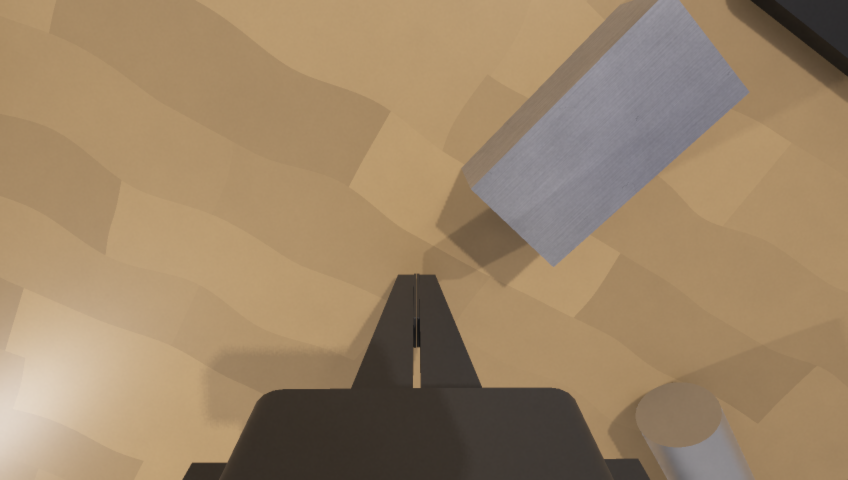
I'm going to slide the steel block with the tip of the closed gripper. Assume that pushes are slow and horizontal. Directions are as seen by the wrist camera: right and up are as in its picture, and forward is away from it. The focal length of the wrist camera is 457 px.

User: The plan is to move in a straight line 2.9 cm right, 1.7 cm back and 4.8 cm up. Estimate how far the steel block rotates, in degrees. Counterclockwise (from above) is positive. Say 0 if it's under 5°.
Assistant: -13
